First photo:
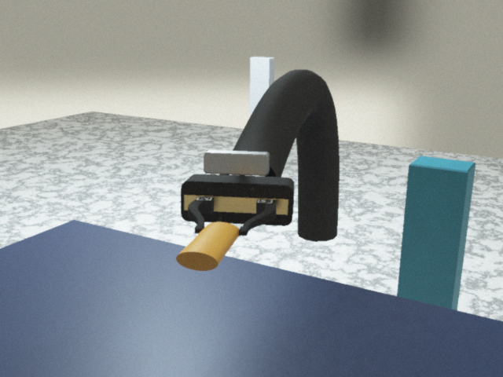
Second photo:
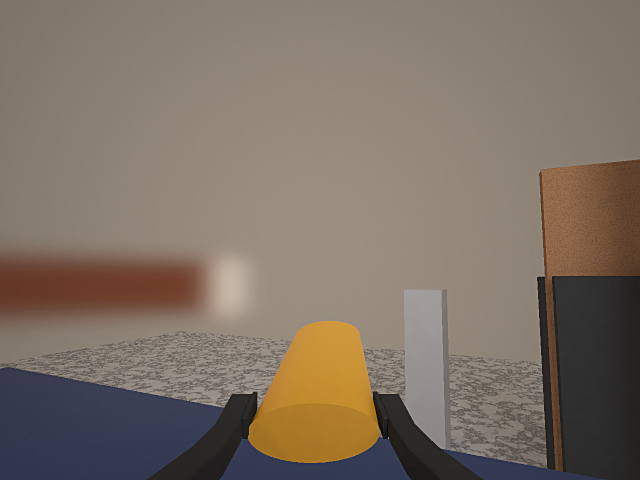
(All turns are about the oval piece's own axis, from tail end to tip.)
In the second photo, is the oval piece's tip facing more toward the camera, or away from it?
away
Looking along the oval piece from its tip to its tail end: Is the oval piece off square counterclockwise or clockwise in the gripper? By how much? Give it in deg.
clockwise, 4 deg
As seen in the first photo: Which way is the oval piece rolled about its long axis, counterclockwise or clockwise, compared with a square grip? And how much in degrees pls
clockwise, 4 deg
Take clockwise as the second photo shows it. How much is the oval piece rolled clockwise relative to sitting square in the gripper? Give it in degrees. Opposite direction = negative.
-4
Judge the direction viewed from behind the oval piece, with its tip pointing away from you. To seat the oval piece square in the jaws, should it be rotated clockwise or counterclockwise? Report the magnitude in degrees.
clockwise, 4 deg
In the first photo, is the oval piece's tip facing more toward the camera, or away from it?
toward
